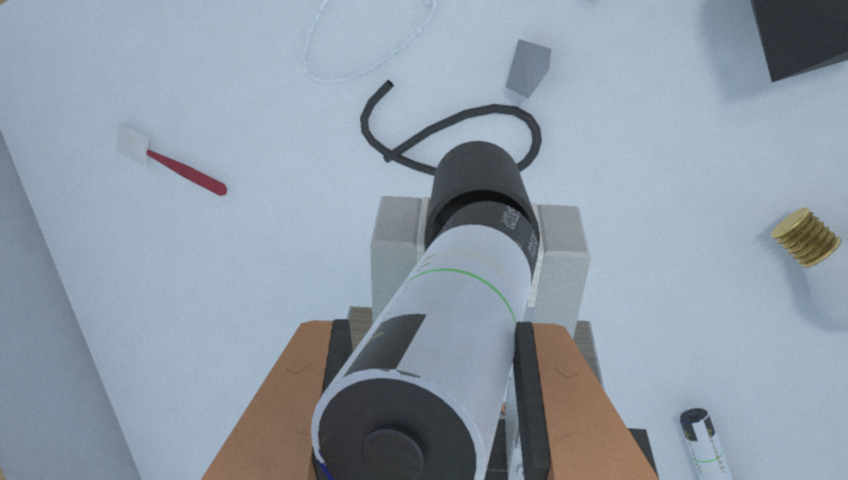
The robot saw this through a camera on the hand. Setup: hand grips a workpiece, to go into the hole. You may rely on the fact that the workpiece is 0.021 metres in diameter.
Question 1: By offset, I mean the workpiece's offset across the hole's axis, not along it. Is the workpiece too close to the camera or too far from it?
Too close

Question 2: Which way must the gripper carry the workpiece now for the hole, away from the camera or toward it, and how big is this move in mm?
Away from the camera, 1.7 mm.

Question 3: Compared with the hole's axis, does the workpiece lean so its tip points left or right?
right

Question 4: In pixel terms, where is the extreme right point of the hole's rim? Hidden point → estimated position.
(533, 234)

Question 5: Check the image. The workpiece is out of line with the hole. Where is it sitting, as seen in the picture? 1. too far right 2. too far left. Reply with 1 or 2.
1

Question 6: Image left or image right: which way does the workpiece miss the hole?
Image right

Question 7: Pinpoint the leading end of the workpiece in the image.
(488, 248)

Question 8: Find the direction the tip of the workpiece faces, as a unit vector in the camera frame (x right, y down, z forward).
[0.25, -0.32, 0.91]

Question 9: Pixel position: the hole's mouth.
(481, 239)

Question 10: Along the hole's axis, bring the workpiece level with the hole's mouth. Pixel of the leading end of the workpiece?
(487, 231)
